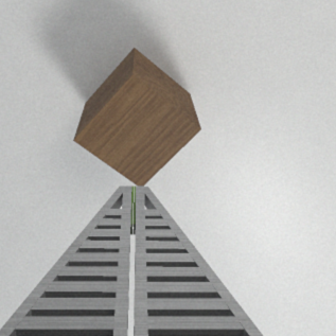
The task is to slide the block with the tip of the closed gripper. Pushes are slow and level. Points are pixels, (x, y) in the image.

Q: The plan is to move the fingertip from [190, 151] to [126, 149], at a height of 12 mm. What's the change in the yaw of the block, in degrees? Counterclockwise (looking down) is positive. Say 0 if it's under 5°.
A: -30
